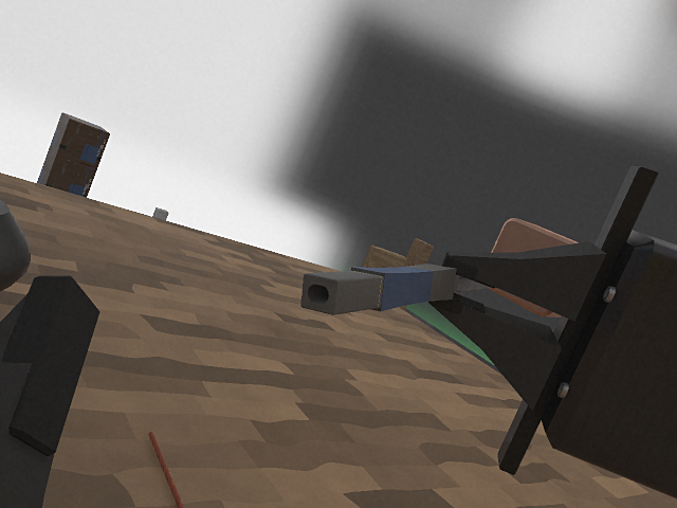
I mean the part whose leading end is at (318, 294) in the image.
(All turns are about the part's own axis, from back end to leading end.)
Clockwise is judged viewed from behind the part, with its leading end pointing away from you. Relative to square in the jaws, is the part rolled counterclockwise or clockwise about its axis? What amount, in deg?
clockwise, 16°

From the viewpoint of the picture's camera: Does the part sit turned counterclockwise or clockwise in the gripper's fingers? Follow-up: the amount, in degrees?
counterclockwise, 16°

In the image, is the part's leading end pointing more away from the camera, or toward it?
toward
